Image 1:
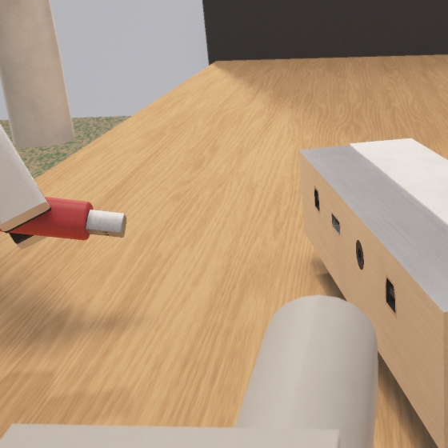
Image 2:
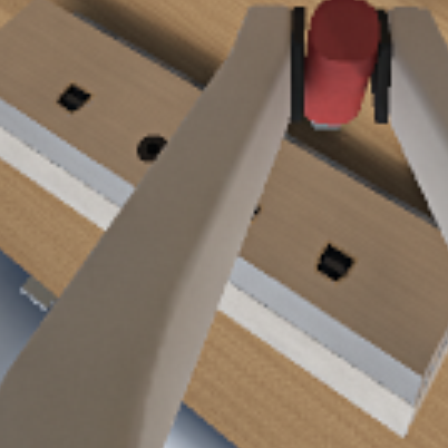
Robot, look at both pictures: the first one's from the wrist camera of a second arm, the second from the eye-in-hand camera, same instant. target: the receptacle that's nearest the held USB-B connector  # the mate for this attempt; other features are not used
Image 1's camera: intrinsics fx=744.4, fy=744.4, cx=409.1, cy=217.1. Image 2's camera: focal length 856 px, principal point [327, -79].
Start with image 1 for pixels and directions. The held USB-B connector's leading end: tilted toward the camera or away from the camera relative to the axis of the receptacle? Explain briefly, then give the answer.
If it were straight, the held USB-B connector would be seen about 94° from end-on
It's seen about 100° from end-on
Its back end leans 100 - 94 = 6° away from the camera, so its leading end points toward the camera
So: Toward

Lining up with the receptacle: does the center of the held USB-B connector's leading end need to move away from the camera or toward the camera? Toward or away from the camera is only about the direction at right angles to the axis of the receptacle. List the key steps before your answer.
Image 1: leading end at [124, 225], receptacle at [316, 199]
Image 2: leading end at [326, 112], receptacle at [334, 263]
Let g be the gap along the axis, d the offset away from image 1's camera, and s the offset downward in image 1
s ≈ 1.7 mm
In image 1 it looks 69.3 mm out along the axis: 0.98 g + 0.18 d = 69.3
In image 2 it looks -4.6 mm across the axis (right is positive): 0.98 d + 0.17 s = -4.6
Solving: g = 71.6 mm, d = -5.0 mm
So: Away

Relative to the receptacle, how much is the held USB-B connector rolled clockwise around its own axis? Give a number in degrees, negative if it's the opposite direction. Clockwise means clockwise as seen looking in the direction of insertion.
-32
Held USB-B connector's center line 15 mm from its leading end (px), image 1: [79, 220]
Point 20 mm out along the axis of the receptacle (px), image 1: [265, 205]
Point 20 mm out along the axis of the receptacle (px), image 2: [337, 231]
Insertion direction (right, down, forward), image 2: [-0.03, 0.71, 0.70]
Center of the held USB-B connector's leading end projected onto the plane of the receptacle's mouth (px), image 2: [318, 253]
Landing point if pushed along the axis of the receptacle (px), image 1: [319, 203]

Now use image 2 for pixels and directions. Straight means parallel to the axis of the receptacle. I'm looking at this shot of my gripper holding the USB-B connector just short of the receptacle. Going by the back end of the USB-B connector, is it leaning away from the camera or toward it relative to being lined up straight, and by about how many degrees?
Toward the camera, 14°
